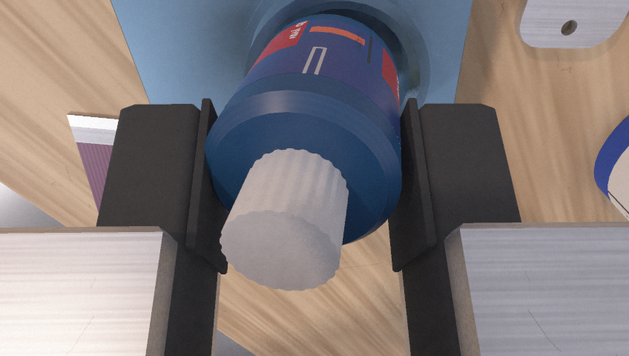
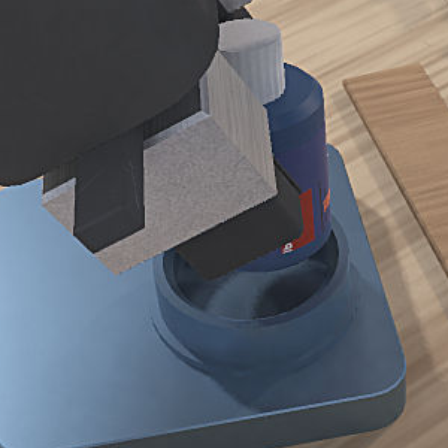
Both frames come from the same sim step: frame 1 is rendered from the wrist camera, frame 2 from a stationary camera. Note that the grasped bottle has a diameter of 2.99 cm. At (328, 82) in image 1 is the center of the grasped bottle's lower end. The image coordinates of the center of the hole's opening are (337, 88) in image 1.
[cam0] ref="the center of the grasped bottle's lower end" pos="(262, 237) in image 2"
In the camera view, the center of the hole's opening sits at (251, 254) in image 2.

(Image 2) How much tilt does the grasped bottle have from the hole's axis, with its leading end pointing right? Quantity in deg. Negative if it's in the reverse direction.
+1
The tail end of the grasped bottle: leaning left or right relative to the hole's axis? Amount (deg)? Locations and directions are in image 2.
left, 1 degree
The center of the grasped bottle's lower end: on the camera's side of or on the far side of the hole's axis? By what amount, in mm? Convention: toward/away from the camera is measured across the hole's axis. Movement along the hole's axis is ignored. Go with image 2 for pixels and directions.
far side, 2 mm
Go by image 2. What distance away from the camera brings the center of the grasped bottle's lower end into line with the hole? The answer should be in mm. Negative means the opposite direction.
-2
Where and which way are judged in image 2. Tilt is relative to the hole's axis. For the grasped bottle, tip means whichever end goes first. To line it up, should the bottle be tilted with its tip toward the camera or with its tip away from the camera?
Tilt it 10° with its tip away from the camera.
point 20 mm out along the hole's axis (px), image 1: (344, 136)
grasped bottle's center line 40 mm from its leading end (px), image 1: (292, 209)
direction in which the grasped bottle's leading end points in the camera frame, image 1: [0.15, -0.63, 0.76]
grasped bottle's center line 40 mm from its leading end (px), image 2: (246, 71)
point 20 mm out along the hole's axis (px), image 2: (244, 185)
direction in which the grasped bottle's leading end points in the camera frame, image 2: [0.04, 0.85, 0.52]
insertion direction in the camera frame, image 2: [0.01, 0.75, 0.66]
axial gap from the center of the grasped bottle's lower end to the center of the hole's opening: 3 mm
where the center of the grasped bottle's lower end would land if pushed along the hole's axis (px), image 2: (263, 246)
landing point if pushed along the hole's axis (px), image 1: (327, 77)
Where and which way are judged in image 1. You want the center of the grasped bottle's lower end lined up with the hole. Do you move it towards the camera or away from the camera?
away
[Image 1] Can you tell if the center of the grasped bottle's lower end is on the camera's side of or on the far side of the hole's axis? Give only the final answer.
camera's side
